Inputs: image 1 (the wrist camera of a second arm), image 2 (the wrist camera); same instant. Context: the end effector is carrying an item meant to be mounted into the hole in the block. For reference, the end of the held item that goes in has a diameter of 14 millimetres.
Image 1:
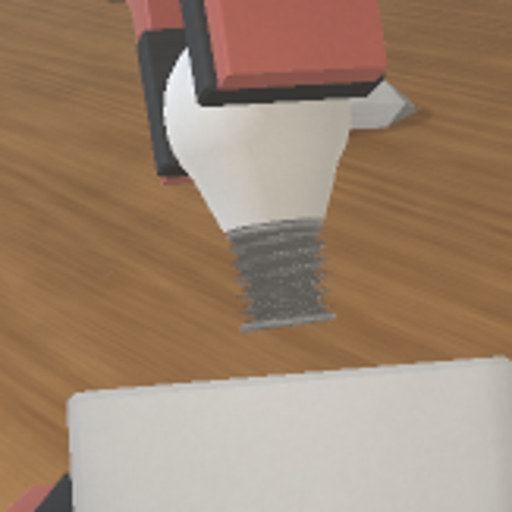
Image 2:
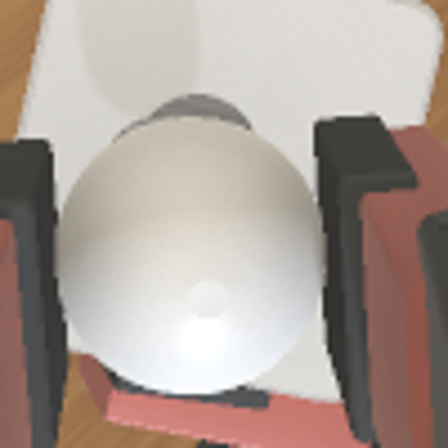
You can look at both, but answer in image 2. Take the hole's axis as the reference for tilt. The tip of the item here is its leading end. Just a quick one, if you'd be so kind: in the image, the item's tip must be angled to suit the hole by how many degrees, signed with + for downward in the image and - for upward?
+5°
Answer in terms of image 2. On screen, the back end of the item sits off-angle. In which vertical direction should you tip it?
Up
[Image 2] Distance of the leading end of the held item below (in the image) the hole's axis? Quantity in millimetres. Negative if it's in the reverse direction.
0.3
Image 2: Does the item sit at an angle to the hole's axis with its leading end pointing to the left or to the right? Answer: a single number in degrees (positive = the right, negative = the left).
-5
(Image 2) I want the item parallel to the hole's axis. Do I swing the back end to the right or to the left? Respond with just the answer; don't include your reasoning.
Left
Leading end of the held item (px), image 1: [288, 326]
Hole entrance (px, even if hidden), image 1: [302, 383]
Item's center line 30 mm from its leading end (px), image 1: [258, 113]
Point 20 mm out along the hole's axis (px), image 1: [290, 237]
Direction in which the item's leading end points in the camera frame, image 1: [0.14, 0.99, 0.01]
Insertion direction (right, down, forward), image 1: [0.09, 0.99, -0.10]
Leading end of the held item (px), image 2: [159, 172]
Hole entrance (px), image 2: [196, 156]
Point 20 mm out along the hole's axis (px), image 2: [205, 188]
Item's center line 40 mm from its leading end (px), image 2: [204, 288]
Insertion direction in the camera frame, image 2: [-0.06, -0.05, 1.00]
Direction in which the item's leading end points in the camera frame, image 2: [-0.14, -0.13, 0.98]
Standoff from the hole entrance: 8.3 mm
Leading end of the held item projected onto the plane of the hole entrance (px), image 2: [158, 159]
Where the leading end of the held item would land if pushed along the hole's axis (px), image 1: [293, 385]
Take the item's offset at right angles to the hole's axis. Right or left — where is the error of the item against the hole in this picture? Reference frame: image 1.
Left
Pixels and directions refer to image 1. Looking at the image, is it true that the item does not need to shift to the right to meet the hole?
No
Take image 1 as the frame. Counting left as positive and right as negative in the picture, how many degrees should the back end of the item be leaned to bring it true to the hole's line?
-3°
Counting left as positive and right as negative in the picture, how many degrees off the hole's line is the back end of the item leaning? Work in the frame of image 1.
3°
